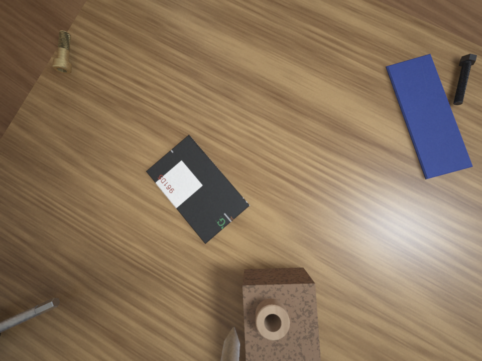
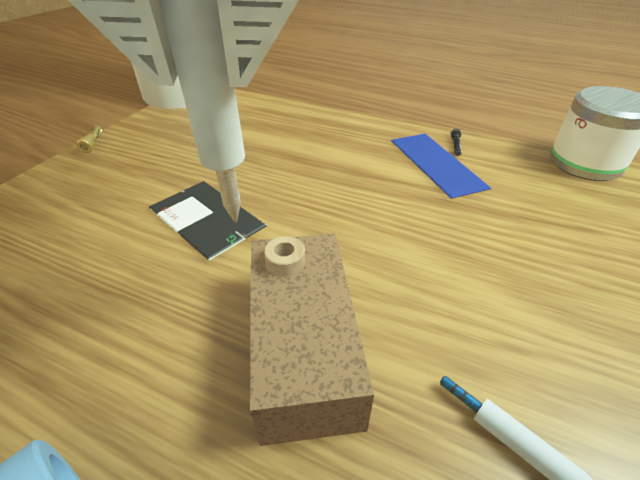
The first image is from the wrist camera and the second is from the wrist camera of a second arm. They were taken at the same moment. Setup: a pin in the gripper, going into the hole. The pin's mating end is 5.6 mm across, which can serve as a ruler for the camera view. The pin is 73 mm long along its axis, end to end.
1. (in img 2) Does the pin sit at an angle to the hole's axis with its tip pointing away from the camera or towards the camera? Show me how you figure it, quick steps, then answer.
Tip at x=235, y=221
50 mm back along its center line: x=205, y=76
If it were straight, that would be at x=206, y=69
The difference has a component of 5.6 px towards the camera
At about 1.37 px/mm, that's 5.6 / 1.37 = 4.1 mm
Its rear end leans asin(4.1 / 50) = 5° that way, so its tip points away from the camera
Answer: Away

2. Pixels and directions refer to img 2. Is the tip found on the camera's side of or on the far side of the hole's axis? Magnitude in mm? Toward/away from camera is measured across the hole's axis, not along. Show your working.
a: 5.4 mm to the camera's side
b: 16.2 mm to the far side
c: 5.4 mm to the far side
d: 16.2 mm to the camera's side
Img 2: tip at x=235, y=221, hole at x=284, y=249
Img 1: tip at x=233, y=328, hole at x=272, y=322
Let g be the gap along the axis, d the offset away from img 2's camera, and s the offset to the right in img 2
s ≈ -15.2 mm
In img 2 it looks 10.8 mm out along the axis: 0.73 g + 0.68 d + 0.05 s = 10.8
In img 1 it looks -0.1 mm out along the axis: 0.47 g - 0.88 d + 0.03 s = -0.1
Solving: g = 10.8 mm, d = 5.4 mm
Answer: c

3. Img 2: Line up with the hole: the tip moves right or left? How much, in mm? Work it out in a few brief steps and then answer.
Tip at x=235, y=221, hole at x=284, y=249
Gap along the axis ≈ 10.8 mm
Pushed straight in, it lands at x=240, y=245
Its miss has a component of 43.2 px left
Scale that way ≈ 2.84 px/mm
Offset = 43.2 / 2.84 = 15.2 mm
Answer: 15.2 mm right
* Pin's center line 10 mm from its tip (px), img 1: x=231, y=347
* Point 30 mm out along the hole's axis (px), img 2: x=278, y=177
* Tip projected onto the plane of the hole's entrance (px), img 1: x=235, y=313
